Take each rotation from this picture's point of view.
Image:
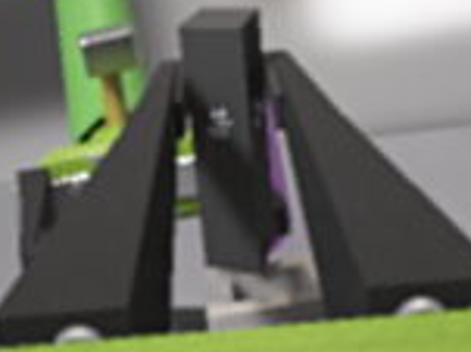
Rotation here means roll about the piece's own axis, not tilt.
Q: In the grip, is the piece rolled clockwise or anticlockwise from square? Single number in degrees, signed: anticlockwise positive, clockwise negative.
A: -20
